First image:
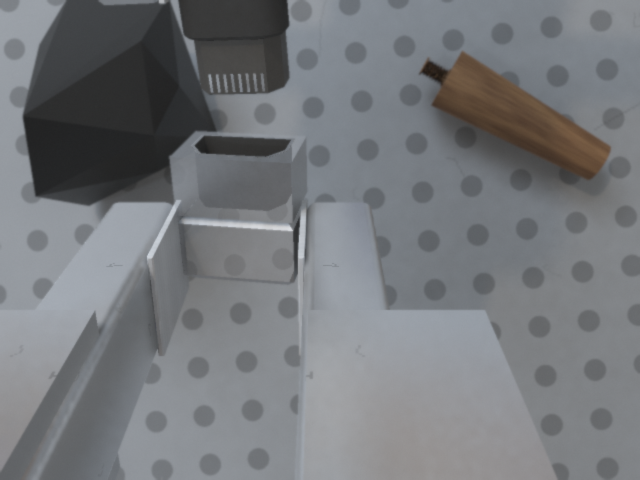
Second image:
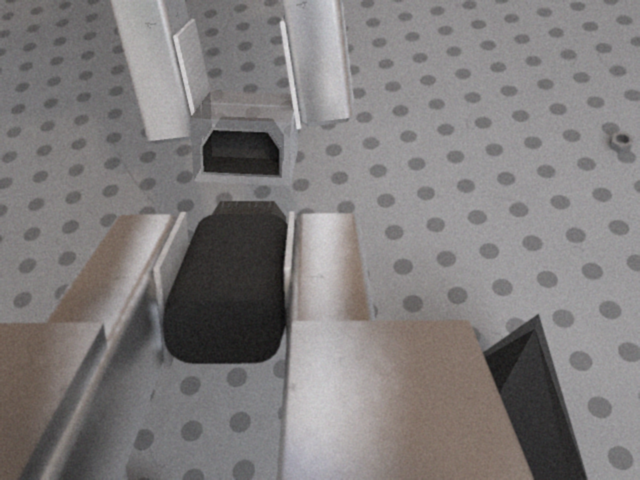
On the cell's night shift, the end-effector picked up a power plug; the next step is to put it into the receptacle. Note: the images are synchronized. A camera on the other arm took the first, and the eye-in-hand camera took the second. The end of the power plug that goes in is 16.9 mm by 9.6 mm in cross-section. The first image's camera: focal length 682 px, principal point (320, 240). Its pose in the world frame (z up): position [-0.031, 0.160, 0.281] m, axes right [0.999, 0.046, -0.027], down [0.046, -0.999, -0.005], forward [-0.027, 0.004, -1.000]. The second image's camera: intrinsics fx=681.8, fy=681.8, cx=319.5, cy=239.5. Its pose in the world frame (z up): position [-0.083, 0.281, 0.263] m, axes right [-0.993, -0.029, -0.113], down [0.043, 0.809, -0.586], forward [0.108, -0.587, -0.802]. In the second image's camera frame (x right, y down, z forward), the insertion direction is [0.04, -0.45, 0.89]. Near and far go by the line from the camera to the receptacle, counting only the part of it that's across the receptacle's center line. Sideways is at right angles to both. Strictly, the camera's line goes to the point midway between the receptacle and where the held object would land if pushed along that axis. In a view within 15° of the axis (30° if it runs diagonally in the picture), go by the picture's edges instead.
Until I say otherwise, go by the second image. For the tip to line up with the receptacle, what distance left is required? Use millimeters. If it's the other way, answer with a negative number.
6.8
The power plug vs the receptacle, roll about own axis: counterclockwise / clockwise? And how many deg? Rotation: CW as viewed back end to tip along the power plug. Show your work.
Across its tip, its midline runs from (210, 221) to (286, 220)
Matched to the receptacle, that would run from (209, 220) to (286, 222)
So it's rolled about 2° counterclockwise
So: 2° counterclockwise
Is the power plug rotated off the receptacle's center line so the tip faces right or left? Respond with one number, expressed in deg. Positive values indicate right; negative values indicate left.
-2
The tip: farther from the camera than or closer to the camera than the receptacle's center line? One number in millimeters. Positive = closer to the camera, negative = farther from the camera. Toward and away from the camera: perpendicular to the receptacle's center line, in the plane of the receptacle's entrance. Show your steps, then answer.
The second image: tip at (248, 221), receptacle at (241, 152)
The first image: tip at (243, 86), receptacle at (240, 146)
Let g be the gap along the axis, d the offset away from the second image's camera, and s the offset to the right in the second image
s ≈ 6.8 mm
In the second image it looks 13.1 mm out along the axis: 0.36 g + 0.93 d - 0.06 s = 13.1
In the first image it looks 11.5 mm out along the axis: 0.95 g + 0.26 d + 0.19 s = 11.5
Solving: g = 7.6 mm, d = 11.6 mm
So: -11.6
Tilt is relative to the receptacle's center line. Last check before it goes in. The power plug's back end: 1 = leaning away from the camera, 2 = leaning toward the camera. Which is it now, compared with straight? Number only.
2
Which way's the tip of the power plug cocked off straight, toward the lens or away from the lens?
Away
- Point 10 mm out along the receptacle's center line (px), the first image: (237, 92)
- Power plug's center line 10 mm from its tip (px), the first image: (237, 35)
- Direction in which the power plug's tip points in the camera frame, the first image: [0.06, 0.87, 0.49]
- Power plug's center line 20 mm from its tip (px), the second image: (239, 260)
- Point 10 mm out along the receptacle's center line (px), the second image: (234, 168)
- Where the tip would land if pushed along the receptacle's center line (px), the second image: (252, 207)
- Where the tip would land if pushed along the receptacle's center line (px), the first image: (245, 124)
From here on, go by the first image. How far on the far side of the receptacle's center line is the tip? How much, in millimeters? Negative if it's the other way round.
13.3
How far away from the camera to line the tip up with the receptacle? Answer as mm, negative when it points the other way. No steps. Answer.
-13.3
